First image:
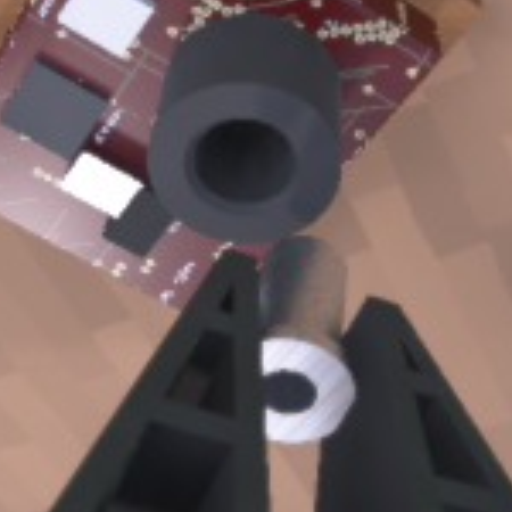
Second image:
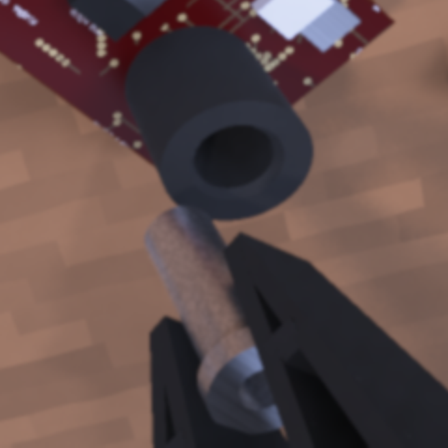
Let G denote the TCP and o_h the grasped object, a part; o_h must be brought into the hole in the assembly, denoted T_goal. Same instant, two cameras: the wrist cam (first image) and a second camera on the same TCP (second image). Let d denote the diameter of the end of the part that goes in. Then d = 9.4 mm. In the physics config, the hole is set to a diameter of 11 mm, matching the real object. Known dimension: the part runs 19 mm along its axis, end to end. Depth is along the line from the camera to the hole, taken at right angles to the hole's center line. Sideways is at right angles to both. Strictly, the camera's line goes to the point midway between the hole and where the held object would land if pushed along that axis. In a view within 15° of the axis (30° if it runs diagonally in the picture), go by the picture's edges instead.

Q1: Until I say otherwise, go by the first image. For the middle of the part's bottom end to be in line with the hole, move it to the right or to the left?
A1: Left
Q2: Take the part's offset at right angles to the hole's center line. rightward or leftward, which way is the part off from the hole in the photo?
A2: rightward
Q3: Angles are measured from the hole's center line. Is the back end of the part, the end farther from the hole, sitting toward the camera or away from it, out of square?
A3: Toward the camera
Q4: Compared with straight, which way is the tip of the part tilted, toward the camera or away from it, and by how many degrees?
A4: Away from the camera, 4.1°
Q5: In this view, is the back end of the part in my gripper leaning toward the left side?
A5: Yes
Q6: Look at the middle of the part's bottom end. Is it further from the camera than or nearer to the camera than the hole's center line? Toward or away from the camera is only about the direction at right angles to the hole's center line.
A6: Further
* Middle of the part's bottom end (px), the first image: (304, 272)
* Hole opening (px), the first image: (244, 167)
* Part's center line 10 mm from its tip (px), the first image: (295, 330)
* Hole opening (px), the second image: (236, 162)
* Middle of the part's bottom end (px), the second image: (179, 235)
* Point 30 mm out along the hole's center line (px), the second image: (375, 407)
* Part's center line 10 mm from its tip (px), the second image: (218, 307)
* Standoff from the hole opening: 6.3 mm
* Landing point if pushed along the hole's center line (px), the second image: (161, 194)
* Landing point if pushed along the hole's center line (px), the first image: (304, 235)
